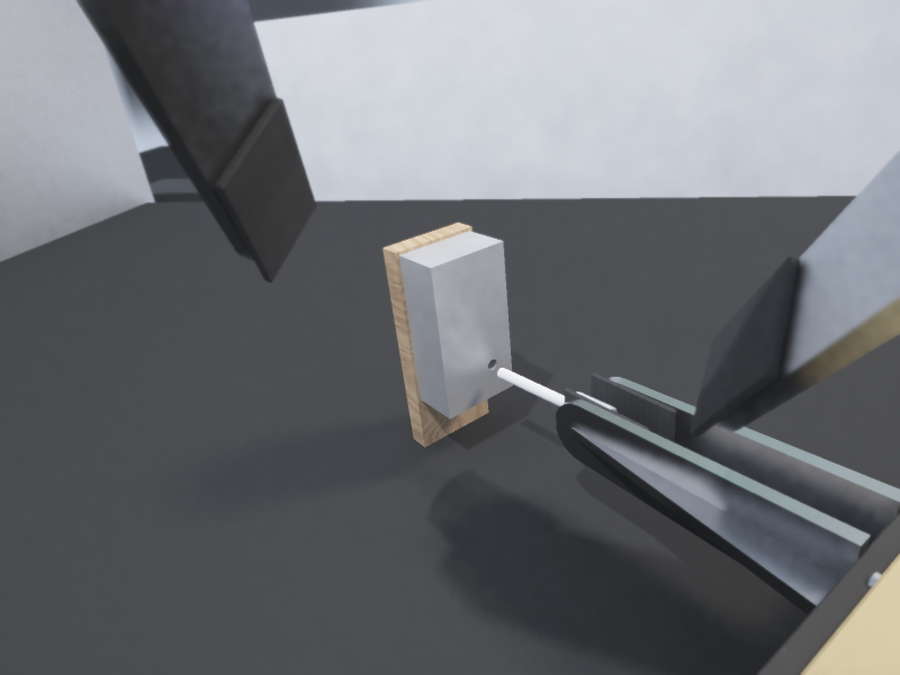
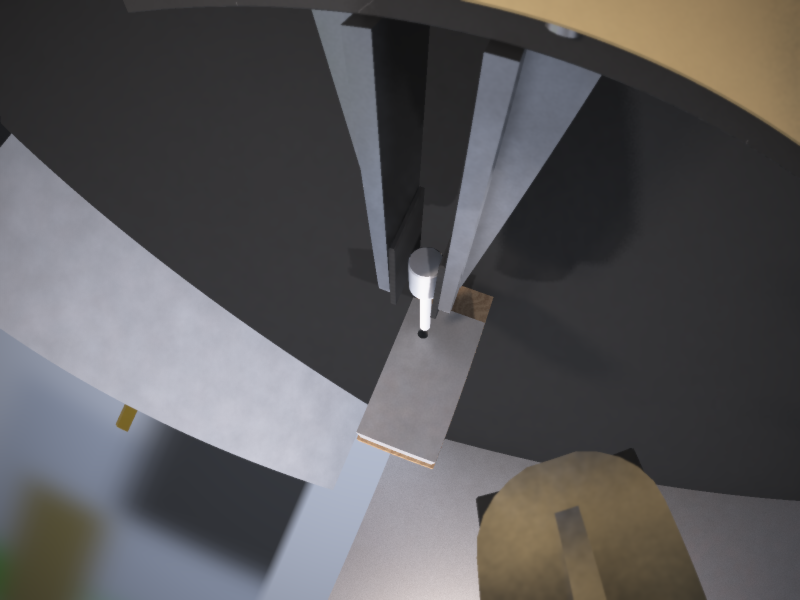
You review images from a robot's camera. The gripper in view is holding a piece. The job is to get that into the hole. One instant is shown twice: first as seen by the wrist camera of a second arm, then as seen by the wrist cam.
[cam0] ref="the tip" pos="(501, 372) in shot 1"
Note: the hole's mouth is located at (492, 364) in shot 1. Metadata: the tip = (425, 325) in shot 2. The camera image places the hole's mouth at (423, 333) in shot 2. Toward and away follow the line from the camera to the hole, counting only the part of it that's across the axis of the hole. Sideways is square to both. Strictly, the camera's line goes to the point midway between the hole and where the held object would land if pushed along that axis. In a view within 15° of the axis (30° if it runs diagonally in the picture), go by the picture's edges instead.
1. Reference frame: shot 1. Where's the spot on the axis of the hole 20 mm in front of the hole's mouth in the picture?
(526, 382)
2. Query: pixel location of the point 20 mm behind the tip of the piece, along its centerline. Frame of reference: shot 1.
(537, 389)
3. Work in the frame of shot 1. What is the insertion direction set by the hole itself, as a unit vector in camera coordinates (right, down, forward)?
[-0.60, -0.31, 0.73]
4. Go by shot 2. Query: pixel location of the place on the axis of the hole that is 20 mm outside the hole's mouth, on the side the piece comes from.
(425, 316)
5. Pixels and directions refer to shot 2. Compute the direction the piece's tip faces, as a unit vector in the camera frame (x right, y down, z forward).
[0.05, 0.43, 0.90]
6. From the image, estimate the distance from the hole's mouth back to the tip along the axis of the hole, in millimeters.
5
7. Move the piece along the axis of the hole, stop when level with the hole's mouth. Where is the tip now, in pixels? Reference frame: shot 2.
(424, 330)
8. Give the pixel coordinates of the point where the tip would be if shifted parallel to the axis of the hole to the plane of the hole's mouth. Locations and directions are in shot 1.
(493, 368)
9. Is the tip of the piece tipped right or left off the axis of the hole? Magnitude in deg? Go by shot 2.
3° right
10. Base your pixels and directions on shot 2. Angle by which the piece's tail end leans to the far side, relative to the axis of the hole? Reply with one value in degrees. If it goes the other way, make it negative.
1
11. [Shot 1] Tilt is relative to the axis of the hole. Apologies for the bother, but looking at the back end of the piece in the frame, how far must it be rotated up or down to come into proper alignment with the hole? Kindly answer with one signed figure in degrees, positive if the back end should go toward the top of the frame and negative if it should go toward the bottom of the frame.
-2°
